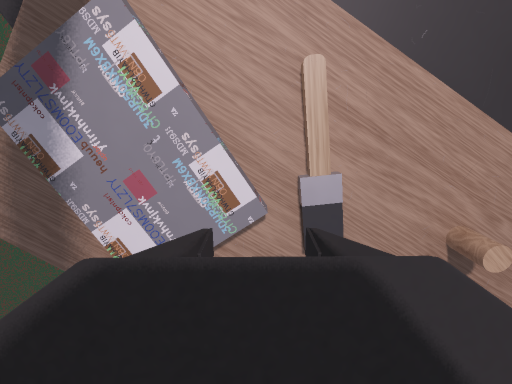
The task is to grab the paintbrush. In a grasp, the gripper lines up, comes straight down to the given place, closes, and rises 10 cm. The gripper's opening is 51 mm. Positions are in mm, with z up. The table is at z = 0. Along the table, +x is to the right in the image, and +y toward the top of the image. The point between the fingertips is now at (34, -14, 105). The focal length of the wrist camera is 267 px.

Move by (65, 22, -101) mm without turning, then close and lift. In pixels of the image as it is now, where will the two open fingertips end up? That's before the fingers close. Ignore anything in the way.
(303, 172) and (360, 172)

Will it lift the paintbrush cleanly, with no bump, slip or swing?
No.

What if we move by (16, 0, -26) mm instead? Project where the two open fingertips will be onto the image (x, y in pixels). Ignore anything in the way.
(244, 225) and (322, 224)

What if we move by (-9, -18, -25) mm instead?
(206, 251) and (283, 251)

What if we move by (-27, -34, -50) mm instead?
(190, 255) and (256, 255)

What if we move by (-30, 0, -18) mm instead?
(169, 229) and (251, 228)

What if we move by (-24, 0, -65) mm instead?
(197, 207) and (261, 207)

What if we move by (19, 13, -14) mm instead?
(248, 211) and (334, 211)

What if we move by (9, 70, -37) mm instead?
(232, 113) and (314, 112)

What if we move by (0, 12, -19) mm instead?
(217, 210) and (301, 209)
